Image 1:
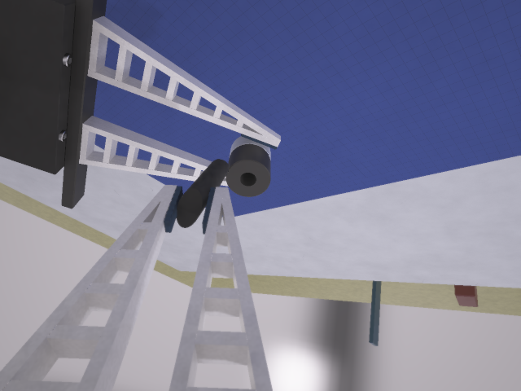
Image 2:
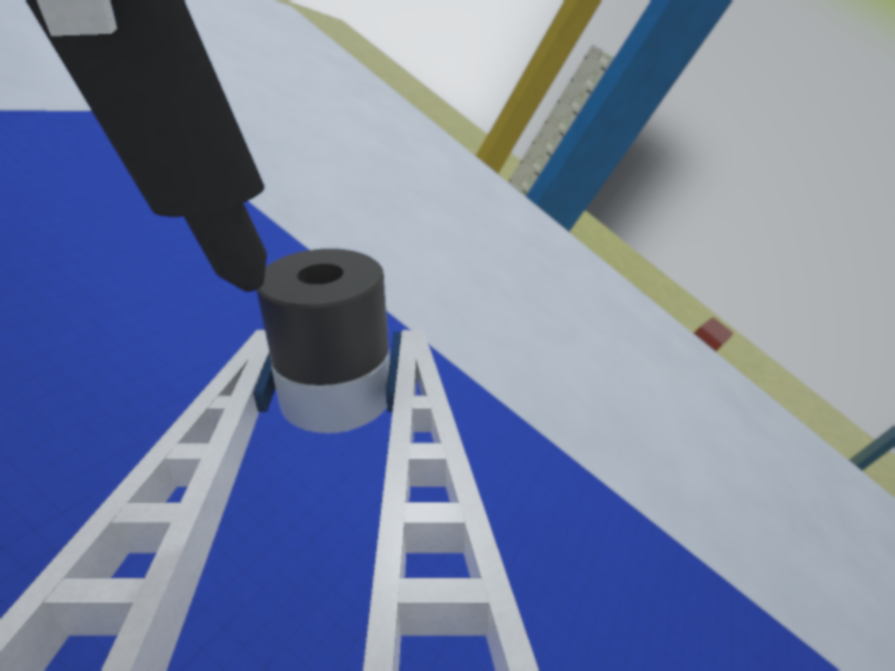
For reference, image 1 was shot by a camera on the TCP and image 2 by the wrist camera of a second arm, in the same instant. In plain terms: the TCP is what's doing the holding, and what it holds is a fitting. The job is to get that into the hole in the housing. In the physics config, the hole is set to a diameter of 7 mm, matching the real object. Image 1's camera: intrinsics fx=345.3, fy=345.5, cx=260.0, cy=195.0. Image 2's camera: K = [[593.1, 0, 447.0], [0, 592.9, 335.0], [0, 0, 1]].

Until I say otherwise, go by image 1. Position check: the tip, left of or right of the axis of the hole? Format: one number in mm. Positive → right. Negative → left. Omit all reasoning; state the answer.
-11.0

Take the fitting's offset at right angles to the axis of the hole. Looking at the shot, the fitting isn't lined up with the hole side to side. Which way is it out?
Left

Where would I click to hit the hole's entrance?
[248, 179]

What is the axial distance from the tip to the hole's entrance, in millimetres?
4.9 mm

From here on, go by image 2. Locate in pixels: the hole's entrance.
[320, 273]

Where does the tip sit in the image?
[252, 284]

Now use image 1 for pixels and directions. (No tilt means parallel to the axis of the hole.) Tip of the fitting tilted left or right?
Right

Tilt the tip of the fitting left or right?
Left

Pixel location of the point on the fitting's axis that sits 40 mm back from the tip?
[190, 206]

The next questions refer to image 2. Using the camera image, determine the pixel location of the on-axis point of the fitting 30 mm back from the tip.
[126, 40]

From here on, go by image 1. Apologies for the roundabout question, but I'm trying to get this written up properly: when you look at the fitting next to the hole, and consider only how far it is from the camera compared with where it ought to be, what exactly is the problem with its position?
It's too close to the camera

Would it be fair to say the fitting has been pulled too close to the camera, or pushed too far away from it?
pulled

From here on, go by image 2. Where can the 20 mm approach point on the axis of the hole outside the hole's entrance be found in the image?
[302, 138]

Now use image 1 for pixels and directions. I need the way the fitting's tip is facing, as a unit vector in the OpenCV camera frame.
[0.14, -0.39, 0.91]

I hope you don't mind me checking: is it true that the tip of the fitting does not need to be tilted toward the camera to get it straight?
No

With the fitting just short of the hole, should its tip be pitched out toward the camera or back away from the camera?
Out toward the camera

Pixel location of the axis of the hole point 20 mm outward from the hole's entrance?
[245, 208]

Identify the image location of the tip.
[223, 164]

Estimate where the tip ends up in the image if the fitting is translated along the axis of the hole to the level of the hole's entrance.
[224, 158]

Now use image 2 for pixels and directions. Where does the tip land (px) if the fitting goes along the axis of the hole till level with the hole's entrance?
[259, 317]

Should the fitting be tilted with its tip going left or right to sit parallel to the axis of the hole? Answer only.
left
